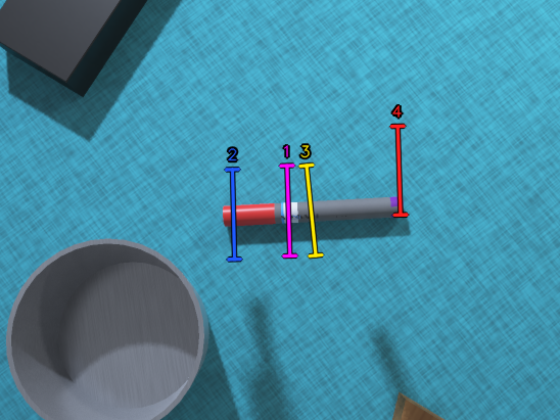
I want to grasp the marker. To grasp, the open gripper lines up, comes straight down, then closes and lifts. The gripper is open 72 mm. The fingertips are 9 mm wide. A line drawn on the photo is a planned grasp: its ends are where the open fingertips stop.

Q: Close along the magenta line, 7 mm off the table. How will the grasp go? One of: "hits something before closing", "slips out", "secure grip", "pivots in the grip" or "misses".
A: secure grip
